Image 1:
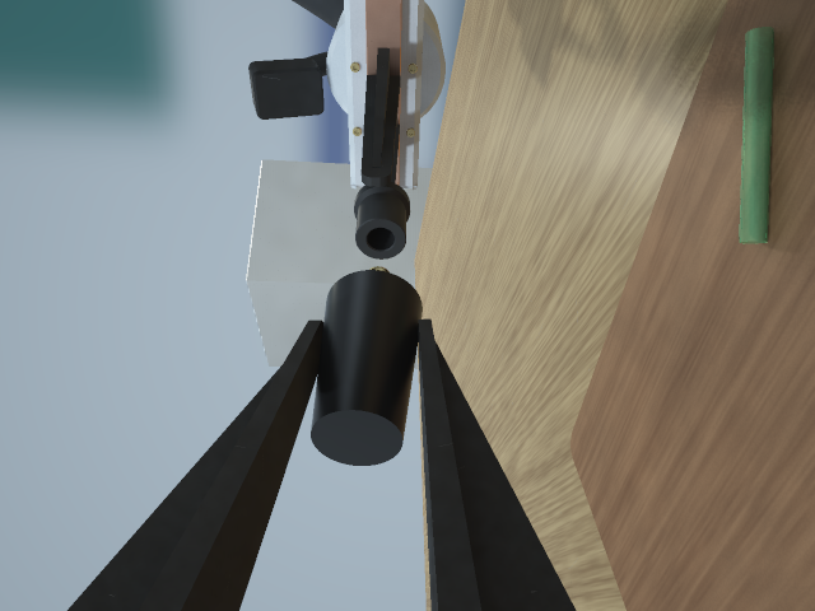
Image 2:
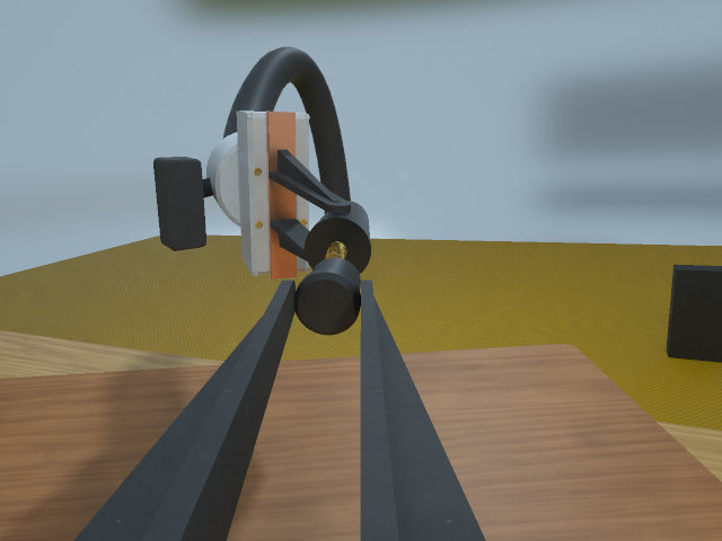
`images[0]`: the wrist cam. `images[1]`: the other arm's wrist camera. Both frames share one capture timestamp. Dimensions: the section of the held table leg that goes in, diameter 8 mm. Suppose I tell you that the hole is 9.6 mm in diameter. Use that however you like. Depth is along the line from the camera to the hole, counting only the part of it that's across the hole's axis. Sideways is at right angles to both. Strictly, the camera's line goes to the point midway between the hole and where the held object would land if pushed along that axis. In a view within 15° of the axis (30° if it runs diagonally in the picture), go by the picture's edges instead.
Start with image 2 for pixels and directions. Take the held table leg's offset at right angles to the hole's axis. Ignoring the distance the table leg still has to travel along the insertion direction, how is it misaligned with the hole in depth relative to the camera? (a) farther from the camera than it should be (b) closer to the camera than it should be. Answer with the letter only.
a
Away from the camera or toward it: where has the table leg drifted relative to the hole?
Away from it
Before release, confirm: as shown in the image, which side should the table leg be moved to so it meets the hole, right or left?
Right
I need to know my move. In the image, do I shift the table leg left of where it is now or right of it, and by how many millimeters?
Right of it, 3.5 mm
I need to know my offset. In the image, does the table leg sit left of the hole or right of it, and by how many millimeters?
Left of it, 3.5 mm
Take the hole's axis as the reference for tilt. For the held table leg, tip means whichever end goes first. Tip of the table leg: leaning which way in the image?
Right
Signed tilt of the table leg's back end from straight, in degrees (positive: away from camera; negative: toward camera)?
-2°
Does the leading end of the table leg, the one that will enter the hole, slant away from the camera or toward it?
away
